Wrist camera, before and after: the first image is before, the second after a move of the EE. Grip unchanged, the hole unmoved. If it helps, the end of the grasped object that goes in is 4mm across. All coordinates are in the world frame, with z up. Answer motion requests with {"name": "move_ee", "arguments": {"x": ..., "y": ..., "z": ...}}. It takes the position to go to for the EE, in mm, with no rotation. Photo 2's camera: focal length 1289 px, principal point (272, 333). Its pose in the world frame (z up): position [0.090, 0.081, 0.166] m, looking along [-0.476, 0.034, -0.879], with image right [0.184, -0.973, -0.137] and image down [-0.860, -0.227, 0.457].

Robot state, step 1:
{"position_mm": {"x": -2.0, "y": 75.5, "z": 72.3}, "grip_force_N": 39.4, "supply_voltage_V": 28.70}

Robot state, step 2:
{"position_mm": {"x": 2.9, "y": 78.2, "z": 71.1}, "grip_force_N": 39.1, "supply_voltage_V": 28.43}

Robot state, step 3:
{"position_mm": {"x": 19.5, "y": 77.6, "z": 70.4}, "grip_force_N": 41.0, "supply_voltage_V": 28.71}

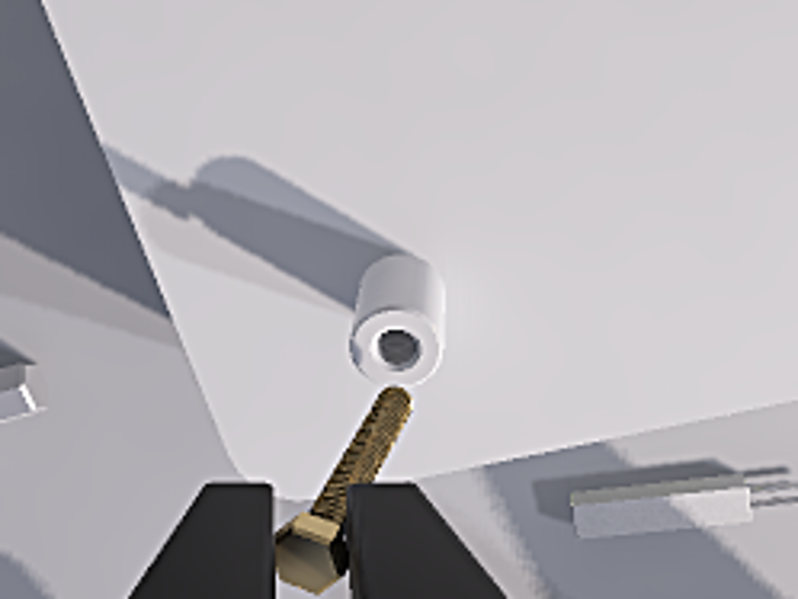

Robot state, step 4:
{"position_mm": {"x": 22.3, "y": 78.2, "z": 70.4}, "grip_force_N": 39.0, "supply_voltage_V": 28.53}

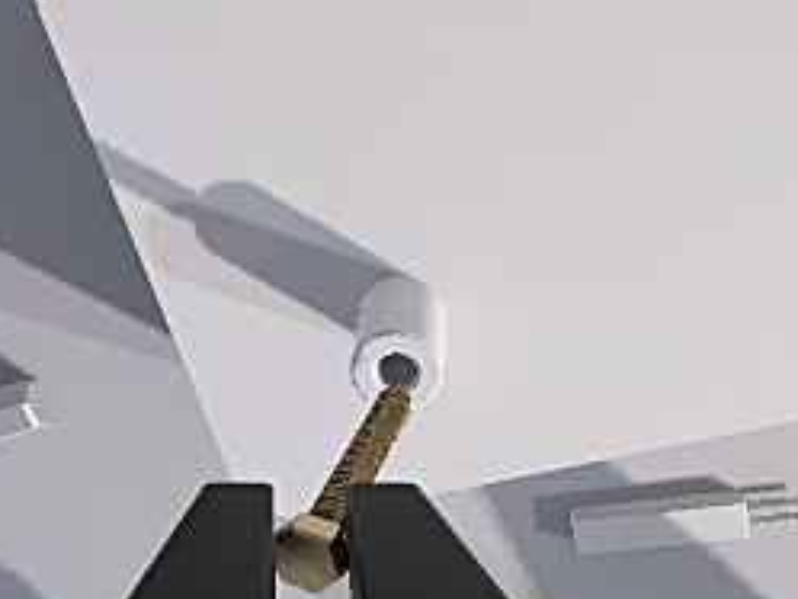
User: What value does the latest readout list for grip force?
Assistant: 39.0 N
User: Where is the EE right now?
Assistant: {"x": 22.3, "y": 78.2, "z": 70.4}
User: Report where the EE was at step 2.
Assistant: {"x": 2.9, "y": 78.2, "z": 71.1}
